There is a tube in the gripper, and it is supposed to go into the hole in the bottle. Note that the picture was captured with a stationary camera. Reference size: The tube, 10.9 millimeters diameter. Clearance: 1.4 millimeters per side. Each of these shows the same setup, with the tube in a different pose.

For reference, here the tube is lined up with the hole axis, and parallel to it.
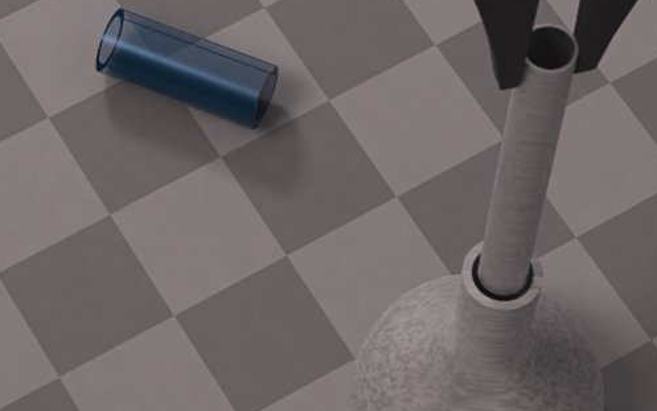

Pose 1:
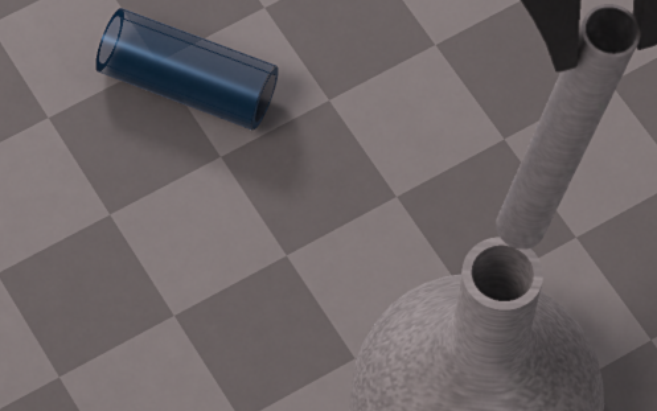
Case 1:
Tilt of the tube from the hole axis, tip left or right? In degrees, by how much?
left, 5 degrees

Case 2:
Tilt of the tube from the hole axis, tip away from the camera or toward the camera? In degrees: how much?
away, 4 degrees

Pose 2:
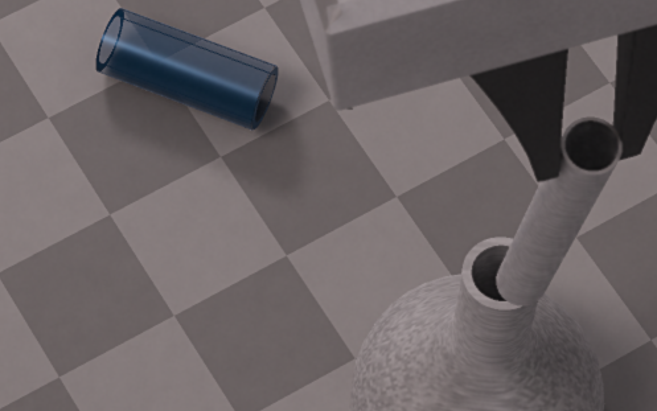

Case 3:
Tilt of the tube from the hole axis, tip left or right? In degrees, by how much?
left, 4 degrees

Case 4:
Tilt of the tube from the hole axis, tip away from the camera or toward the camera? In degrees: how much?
away, 10 degrees

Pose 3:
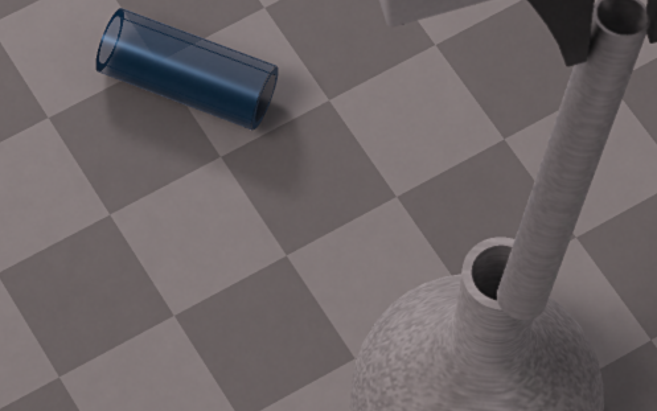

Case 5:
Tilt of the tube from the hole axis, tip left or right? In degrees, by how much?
left, 4 degrees

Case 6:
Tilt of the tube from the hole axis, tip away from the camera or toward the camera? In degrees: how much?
toward, 9 degrees

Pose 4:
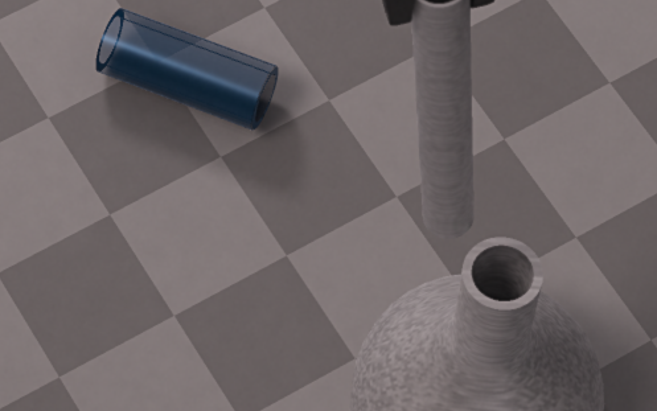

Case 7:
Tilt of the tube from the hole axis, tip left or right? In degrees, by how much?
right, 5 degrees

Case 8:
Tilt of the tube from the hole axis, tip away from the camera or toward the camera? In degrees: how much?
away, 2 degrees

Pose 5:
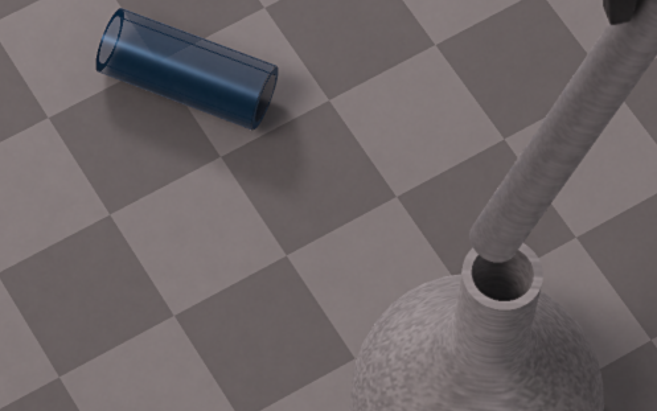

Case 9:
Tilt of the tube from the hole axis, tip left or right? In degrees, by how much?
left, 14 degrees

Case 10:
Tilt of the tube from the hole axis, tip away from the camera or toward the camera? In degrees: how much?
toward, 7 degrees

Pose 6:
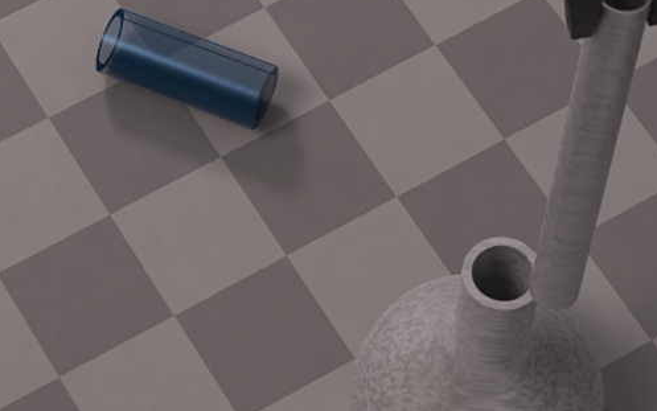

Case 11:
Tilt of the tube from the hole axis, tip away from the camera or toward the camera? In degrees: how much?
toward, 10 degrees
